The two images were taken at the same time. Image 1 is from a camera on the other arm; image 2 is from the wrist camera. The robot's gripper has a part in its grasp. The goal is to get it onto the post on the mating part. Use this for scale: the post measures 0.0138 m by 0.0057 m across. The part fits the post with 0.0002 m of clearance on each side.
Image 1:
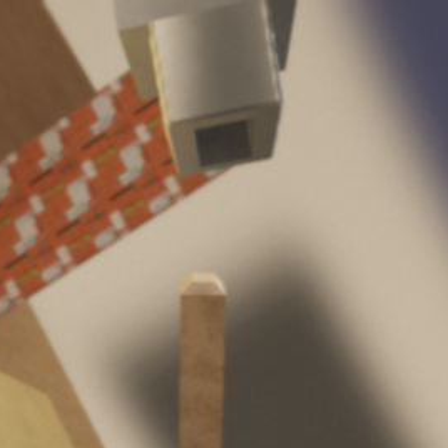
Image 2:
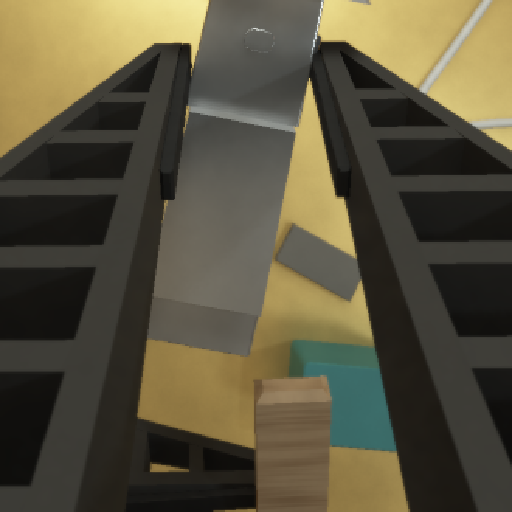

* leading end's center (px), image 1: (225, 144)
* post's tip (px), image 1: (202, 277)
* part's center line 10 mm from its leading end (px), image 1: (209, 46)
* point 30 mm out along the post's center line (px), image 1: (207, 23)
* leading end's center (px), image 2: (193, 328)
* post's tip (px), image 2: (292, 384)
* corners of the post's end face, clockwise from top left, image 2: (262, 379), (320, 376), (322, 389), (263, 391)
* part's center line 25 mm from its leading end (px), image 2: (222, 194)
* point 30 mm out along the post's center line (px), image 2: (293, 250)
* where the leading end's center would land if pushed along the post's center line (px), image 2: (197, 396)
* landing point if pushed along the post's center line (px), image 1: (221, 294)
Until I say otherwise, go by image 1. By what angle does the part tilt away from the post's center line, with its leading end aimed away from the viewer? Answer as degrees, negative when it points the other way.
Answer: -14
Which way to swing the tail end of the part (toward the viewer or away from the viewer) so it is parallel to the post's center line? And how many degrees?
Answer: 14° toward
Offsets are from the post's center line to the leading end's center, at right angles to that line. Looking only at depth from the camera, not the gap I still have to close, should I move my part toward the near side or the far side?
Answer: Toward the far side.
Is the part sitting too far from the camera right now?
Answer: No
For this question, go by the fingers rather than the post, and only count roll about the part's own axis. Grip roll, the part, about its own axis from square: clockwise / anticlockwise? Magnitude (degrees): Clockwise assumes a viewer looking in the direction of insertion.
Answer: 1° anticlockwise
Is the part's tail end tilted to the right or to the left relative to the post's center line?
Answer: left
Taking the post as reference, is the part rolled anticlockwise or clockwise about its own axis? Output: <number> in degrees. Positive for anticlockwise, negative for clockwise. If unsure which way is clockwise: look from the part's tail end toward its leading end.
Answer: -2
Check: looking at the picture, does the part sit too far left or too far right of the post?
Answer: Too far right
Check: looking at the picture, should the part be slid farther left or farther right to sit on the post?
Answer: Farther left
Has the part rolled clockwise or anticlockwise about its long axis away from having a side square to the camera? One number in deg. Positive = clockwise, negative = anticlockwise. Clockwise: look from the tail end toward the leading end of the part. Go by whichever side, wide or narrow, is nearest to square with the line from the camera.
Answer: -2
